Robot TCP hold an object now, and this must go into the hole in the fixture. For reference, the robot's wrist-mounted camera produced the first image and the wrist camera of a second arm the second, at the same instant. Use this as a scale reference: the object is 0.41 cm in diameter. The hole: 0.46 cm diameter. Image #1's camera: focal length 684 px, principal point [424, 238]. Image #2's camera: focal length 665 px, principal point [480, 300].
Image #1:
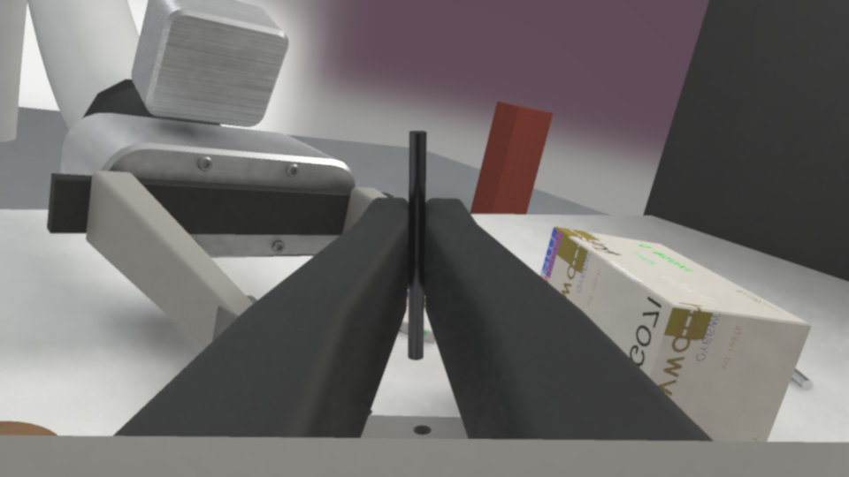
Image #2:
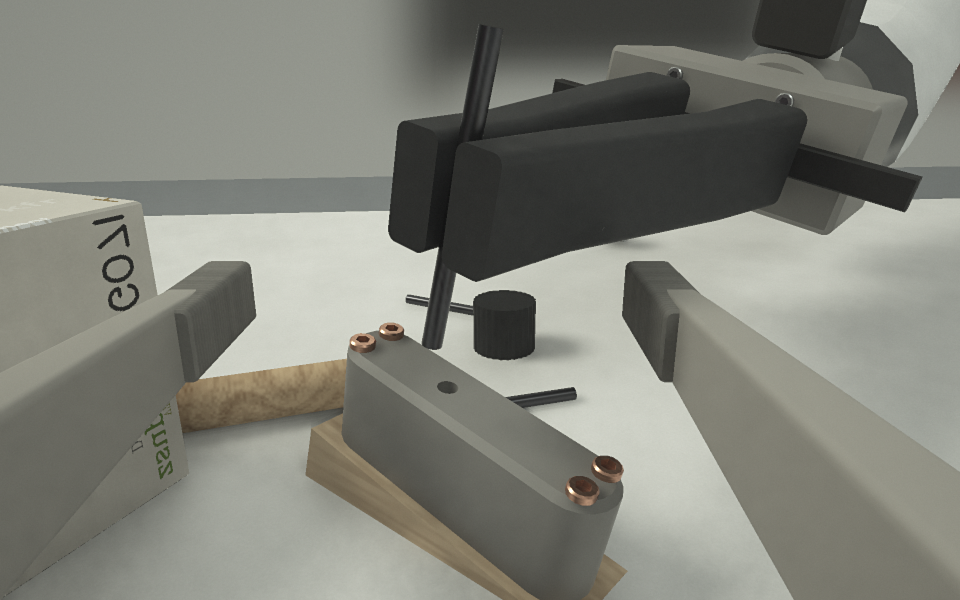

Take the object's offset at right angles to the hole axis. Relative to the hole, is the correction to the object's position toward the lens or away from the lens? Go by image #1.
Toward the lens
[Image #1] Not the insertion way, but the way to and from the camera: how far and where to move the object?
9.6 mm closer to the camera
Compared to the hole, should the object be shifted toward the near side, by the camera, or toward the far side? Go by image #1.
Toward the near side, 9.6 mm.
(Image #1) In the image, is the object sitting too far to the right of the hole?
No
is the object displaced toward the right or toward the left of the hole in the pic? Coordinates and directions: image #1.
toward the left
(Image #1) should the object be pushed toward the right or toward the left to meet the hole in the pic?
toward the right
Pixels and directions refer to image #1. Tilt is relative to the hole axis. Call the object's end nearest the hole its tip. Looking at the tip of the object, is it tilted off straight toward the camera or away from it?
Away
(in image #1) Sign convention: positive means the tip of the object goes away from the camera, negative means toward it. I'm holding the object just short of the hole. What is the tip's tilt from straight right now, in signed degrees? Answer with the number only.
4
